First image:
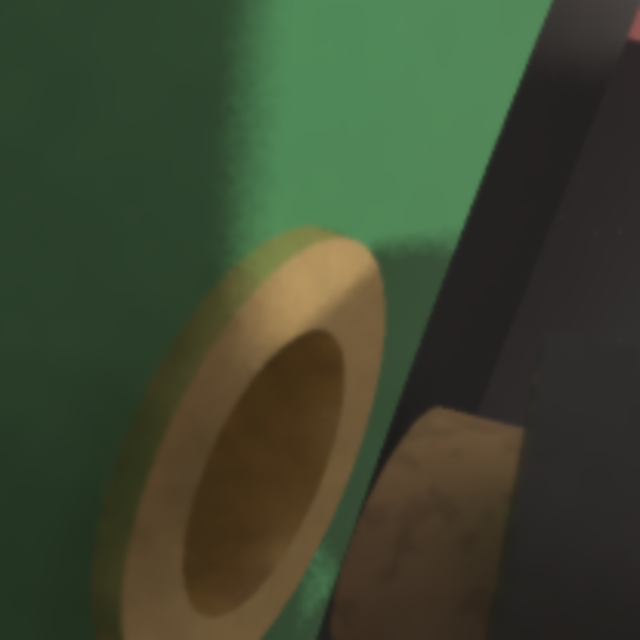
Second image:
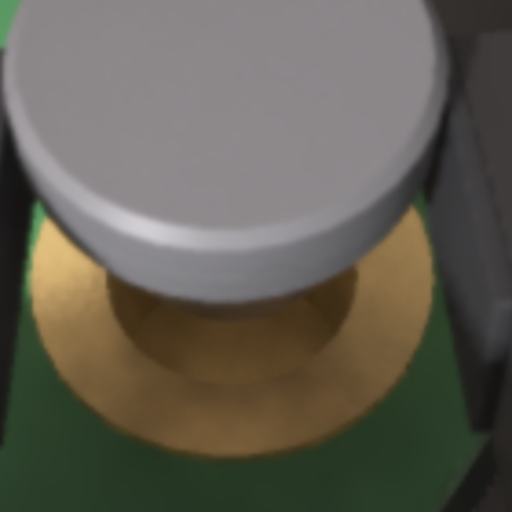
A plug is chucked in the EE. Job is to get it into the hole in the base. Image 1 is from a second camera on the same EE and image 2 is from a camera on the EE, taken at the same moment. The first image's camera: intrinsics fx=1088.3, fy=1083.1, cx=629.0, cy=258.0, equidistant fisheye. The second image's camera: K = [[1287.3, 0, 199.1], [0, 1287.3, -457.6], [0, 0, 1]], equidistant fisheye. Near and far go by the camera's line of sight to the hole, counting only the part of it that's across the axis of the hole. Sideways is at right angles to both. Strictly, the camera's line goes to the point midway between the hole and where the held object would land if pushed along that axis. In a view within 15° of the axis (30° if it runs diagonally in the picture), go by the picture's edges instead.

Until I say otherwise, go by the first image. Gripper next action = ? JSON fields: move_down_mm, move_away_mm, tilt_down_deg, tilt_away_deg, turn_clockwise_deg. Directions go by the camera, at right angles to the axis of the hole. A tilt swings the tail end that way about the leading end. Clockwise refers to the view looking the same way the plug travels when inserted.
{"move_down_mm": 0.0, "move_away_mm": 0.0, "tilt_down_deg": 0, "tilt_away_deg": 0, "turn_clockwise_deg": 0}
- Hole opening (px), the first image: (270, 476)
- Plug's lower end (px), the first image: (393, 531)
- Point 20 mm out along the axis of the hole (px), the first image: (524, 585)
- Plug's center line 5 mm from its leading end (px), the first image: (458, 558)
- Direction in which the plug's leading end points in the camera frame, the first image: [-0.93, -0.33, 0.13]
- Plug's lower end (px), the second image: (230, 223)
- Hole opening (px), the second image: (231, 271)
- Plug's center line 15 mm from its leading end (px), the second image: (227, 135)
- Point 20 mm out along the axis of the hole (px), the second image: (228, 168)
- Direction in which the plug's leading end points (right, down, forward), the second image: [0.03, 0.84, 0.54]
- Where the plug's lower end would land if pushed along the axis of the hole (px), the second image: (231, 271)
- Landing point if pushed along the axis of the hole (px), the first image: (270, 475)
